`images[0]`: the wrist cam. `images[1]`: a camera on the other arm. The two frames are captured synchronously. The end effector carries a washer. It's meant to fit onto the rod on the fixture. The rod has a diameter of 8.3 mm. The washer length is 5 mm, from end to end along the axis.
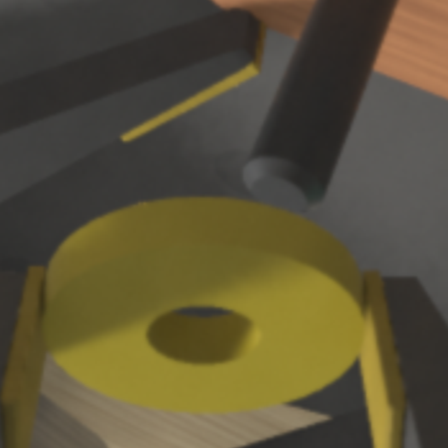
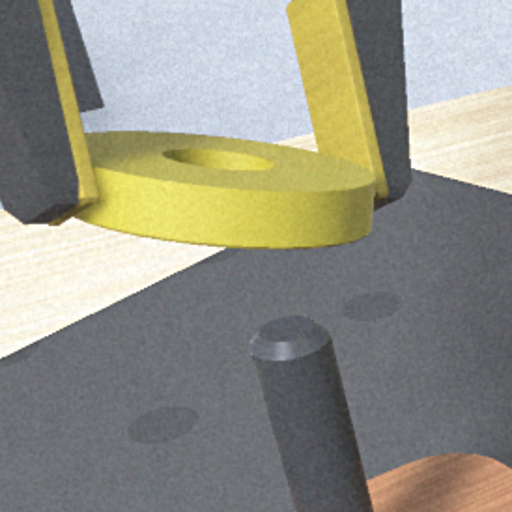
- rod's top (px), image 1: [279, 195]
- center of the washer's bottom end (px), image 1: [203, 287]
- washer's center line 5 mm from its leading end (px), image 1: [202, 334]
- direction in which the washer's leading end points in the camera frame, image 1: [0.03, -0.79, 0.62]
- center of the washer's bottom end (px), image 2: [218, 214]
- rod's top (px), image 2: [286, 328]
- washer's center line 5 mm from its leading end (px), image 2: [219, 161]
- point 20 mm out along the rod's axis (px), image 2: [235, 137]
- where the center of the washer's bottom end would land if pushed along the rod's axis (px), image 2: [253, 336]
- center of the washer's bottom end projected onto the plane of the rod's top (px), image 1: [249, 178]

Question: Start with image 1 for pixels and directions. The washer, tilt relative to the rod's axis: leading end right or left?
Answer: left

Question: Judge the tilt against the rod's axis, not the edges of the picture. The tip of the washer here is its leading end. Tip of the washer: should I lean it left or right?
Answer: Right.

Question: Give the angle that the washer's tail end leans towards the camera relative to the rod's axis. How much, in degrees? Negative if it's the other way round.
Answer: 4.7

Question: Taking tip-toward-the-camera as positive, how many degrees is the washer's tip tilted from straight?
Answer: -4.7 degrees

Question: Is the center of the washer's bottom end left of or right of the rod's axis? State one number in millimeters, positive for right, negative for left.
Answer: -3

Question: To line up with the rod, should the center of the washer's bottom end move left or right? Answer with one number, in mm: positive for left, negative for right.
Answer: -3

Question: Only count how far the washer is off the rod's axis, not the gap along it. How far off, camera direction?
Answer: 1 mm too close to the camera.
